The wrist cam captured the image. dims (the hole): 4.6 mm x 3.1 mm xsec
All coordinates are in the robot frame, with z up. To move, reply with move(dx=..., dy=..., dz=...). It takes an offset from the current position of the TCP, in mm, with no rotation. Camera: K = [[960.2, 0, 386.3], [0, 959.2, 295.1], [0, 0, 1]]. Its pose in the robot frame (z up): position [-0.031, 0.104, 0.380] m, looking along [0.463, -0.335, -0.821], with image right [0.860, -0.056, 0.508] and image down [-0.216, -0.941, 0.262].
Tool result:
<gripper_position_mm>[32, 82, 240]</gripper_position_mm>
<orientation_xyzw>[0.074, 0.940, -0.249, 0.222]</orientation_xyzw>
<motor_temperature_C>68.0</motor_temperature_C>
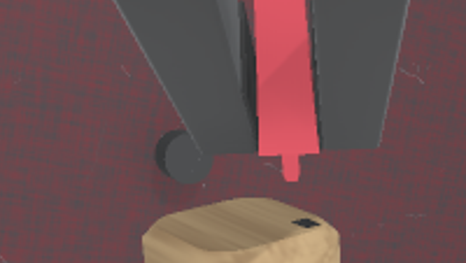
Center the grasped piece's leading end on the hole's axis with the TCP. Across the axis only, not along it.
move(dx=1, dy=0, dz=1)

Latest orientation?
[0.074, 0.940, -0.249, 0.222]
